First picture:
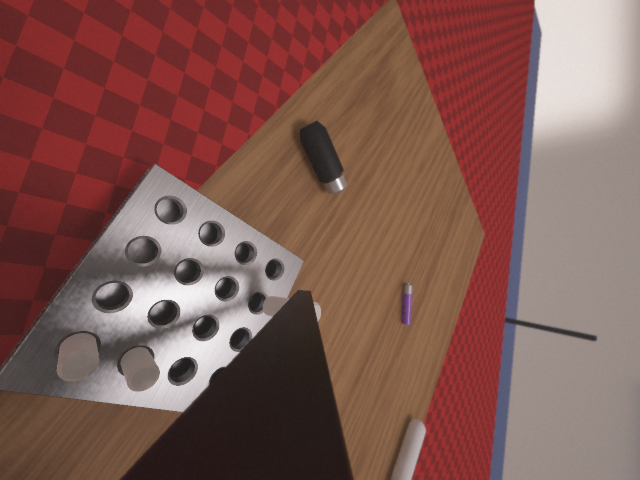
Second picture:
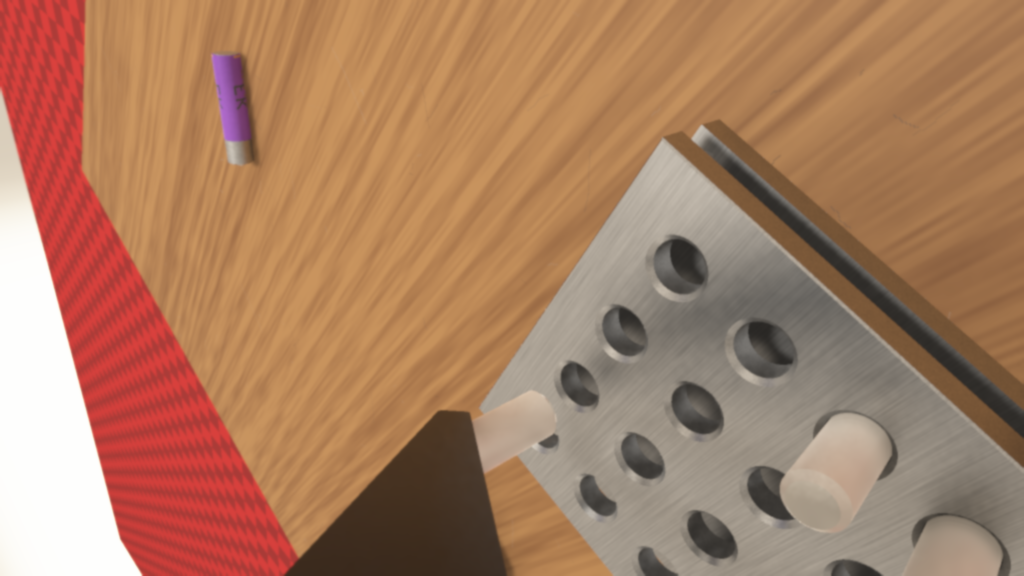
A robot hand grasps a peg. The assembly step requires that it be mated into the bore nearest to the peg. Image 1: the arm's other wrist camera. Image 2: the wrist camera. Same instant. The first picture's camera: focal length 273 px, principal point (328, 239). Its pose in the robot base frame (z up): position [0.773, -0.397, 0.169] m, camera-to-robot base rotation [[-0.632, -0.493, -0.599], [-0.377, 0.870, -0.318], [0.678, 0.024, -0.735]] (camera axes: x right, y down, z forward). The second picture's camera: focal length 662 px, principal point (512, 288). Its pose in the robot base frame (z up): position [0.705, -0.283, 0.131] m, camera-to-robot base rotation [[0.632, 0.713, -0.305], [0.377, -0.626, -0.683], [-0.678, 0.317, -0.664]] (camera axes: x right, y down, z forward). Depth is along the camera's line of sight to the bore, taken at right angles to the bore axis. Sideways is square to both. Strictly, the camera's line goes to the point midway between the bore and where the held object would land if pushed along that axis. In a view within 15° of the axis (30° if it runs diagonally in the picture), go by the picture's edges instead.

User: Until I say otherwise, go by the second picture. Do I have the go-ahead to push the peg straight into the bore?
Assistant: No. Swing the peg's tail end 5 degrees down in the image and 8 degrees toward the camera, pivoting on its tip. Move the peg 0.7 mm toward the camera. Then push it straight in.
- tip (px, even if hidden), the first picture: (269, 305)
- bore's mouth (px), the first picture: (258, 303)
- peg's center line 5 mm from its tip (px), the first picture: (275, 306)
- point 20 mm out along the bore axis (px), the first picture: (277, 310)
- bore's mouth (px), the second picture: (575, 386)
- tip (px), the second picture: (544, 410)
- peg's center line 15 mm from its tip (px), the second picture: (491, 439)
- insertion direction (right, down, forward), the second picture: [0.68, -0.32, 0.66]
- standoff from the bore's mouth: 11.6 mm
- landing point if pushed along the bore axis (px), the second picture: (575, 389)
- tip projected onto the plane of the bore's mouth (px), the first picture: (259, 301)

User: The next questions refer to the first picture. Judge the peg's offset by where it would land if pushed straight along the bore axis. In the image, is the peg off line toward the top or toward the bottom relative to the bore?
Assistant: Toward the top
